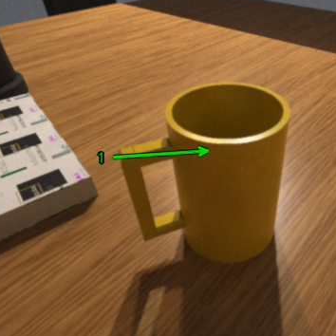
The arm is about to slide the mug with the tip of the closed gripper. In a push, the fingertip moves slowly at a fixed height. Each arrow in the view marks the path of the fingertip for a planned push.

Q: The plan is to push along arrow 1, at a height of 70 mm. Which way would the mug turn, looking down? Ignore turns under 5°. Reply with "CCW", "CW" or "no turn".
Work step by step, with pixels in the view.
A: The push goes from (114, 157) to (207, 150).
In the view, it goes mostly right.
The center of mass is at (219, 184). Projected to the push's height, it's at (218, 150).
The push's line passes through the center of mass.
Pushing right, through the center of mass, slides it with almost no turn.
Answer: no turn
